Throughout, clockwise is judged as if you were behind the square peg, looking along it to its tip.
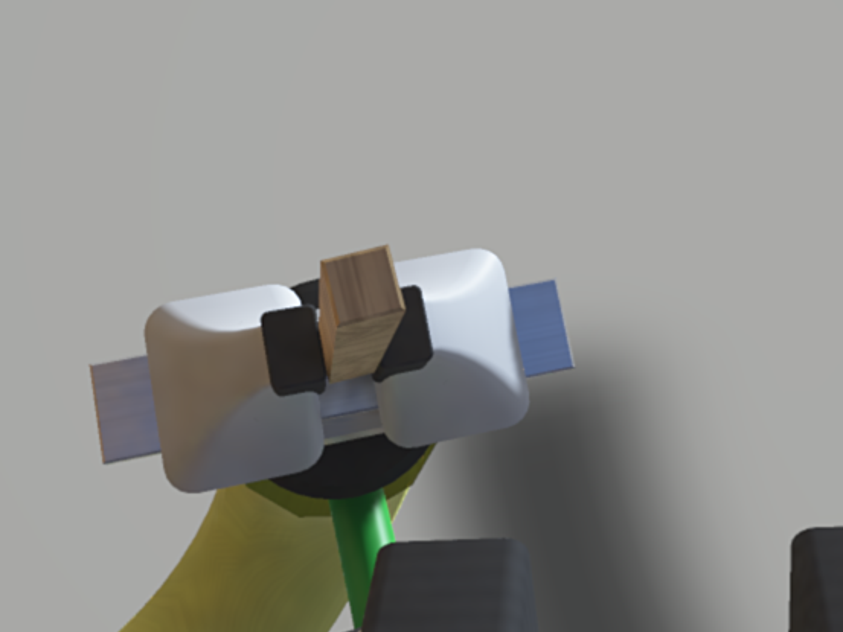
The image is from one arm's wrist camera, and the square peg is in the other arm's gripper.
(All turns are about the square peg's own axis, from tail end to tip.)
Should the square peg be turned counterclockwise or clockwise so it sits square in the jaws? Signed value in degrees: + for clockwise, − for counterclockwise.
-4
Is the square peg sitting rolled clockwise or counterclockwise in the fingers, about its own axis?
Clockwise
